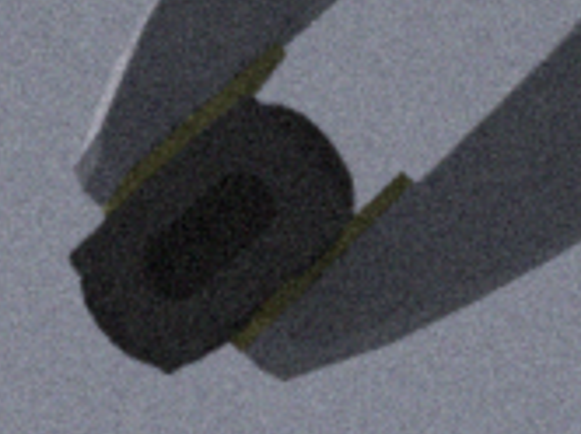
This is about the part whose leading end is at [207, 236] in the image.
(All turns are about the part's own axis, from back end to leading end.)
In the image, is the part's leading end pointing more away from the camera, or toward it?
Toward
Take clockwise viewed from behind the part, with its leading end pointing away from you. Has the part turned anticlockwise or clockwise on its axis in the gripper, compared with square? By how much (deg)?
Anticlockwise, 4 degrees
